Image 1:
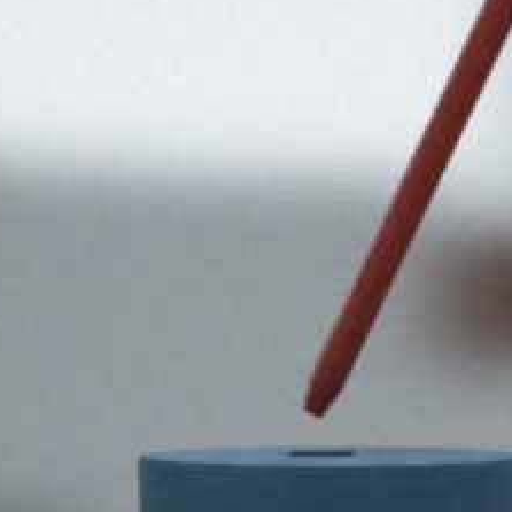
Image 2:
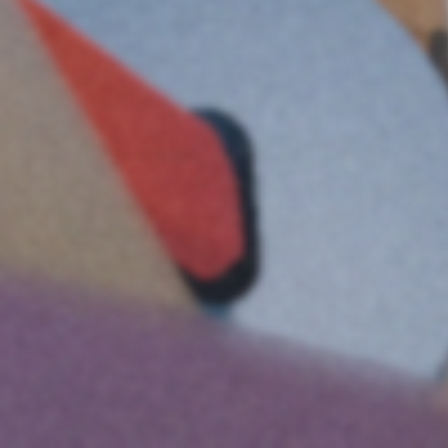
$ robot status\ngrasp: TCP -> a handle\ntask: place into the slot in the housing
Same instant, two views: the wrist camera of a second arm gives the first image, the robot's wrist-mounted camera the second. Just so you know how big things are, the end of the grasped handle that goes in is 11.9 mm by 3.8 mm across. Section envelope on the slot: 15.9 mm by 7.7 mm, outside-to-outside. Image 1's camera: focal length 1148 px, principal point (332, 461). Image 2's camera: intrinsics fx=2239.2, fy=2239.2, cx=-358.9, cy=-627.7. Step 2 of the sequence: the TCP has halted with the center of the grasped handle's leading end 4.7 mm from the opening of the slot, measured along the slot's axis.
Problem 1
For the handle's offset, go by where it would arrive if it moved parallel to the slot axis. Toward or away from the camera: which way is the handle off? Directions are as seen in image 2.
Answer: Toward the camera
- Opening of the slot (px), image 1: (321, 453)
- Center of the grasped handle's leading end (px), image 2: (225, 215)

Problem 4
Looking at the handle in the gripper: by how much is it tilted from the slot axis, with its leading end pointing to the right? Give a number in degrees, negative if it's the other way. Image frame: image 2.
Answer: 25
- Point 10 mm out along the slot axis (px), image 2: (205, 164)
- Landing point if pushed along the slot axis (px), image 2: (226, 232)
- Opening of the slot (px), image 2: (209, 204)
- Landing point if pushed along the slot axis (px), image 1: (311, 452)
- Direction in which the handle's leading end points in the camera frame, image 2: [0.61, 0.54, 0.58]

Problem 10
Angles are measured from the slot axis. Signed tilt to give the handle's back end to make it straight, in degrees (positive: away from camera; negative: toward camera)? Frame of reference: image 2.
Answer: -3°

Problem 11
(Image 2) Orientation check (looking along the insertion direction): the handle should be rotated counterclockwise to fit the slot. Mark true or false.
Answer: False
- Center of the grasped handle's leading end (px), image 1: (311, 412)

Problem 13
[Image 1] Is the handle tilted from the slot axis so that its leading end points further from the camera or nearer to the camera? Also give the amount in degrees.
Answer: 3° further

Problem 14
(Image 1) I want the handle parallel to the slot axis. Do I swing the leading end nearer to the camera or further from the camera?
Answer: Nearer

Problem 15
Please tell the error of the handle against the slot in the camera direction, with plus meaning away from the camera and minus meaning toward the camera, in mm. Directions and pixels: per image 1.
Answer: +2.2 mm

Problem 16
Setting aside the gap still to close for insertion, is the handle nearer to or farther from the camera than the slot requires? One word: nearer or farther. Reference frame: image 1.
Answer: farther
